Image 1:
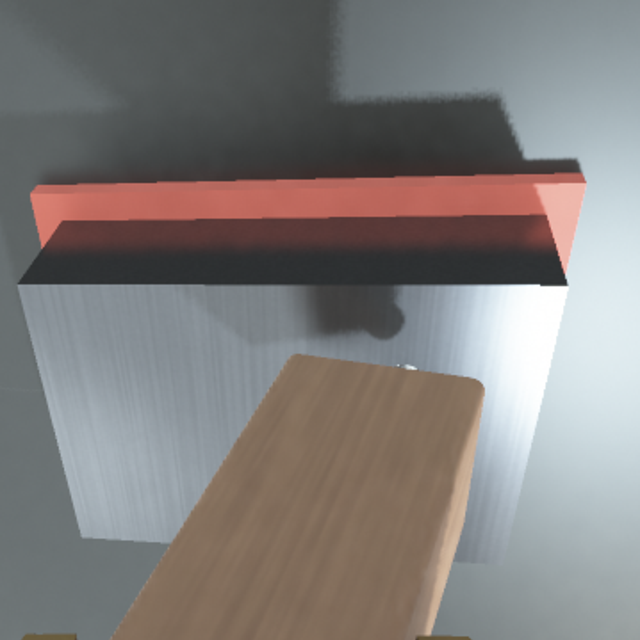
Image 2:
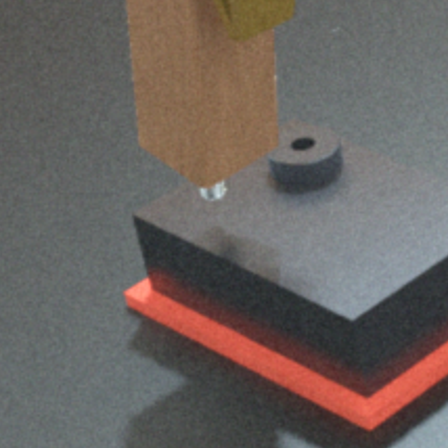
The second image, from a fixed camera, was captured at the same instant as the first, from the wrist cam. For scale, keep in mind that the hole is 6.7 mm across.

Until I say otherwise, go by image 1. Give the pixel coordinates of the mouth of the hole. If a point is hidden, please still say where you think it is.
[389, 524]
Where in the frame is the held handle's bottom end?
[405, 381]
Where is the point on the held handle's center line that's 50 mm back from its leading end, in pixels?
[295, 628]
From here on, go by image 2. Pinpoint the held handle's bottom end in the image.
[212, 192]
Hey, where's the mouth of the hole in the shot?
[302, 144]
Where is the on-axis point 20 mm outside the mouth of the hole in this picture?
[289, 77]
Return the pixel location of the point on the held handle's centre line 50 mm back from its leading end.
[202, 36]
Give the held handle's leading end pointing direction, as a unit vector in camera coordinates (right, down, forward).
[-0.11, 0.71, 0.70]
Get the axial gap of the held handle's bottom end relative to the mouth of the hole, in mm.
1.3 mm
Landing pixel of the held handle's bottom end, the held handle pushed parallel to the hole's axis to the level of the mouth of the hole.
[213, 197]
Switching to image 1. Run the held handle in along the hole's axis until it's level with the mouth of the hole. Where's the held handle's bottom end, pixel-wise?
[405, 376]
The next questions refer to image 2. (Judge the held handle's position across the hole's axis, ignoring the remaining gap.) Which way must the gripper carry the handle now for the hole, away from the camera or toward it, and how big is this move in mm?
Away from the camera, 17.4 mm.
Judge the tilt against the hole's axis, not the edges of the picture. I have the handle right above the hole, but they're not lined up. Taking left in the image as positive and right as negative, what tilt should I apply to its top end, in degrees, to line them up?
7°
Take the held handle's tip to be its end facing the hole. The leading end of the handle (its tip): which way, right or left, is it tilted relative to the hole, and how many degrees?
Left, 7°
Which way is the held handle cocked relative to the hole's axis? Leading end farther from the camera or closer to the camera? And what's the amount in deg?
farther, 11 degrees
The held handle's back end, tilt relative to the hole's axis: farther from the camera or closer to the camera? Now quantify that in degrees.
closer, 11 degrees
